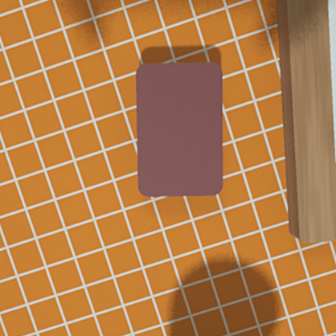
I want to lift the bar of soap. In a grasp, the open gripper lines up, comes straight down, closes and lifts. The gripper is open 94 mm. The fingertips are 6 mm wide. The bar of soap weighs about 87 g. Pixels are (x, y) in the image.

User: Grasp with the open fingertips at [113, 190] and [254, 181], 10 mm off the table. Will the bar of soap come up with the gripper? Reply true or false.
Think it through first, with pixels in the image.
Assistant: Way in: clear.
The fingers overlap it by 14 mm from their tips.
Width at the pads: 53 mm
Once gripped, the pads press on it head-on.
Weight: about 87 g
Center of mass: [178, 131], 36 mm horizontally from the middle of where it's gripped
The pads can hold that.
Answer: true
